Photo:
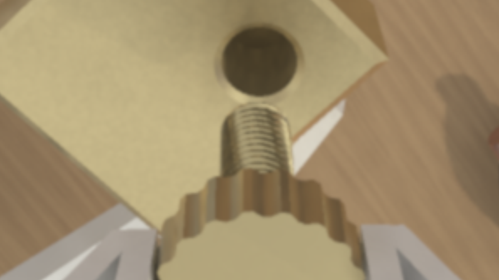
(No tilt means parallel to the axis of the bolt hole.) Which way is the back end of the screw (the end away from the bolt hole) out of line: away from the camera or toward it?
Away from the camera
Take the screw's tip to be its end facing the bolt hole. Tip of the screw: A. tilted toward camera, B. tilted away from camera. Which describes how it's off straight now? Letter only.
A
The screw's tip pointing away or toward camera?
toward
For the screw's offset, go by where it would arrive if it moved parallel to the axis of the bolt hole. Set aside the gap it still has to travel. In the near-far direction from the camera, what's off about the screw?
It's too far from the camera.
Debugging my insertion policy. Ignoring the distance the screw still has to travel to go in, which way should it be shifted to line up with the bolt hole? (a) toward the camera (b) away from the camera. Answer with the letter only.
a
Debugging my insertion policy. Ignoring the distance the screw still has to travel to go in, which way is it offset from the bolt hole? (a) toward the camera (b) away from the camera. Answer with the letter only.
b
